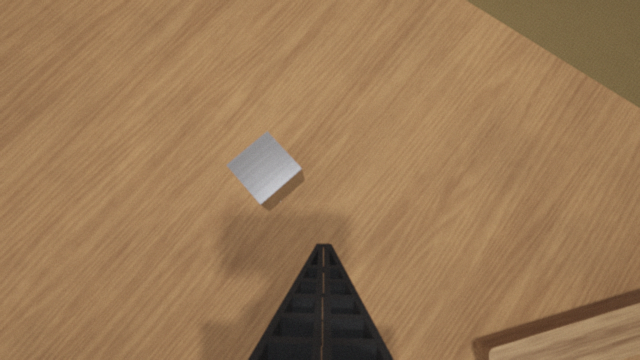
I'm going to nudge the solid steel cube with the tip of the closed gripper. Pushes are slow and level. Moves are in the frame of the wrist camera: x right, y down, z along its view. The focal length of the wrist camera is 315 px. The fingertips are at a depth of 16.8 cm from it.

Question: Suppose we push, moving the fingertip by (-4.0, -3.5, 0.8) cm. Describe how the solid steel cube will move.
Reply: It slides, and turns clockwise by about 35° (seen from above).

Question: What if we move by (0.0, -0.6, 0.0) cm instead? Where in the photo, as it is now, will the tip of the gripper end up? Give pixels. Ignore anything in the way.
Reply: (322, 245)
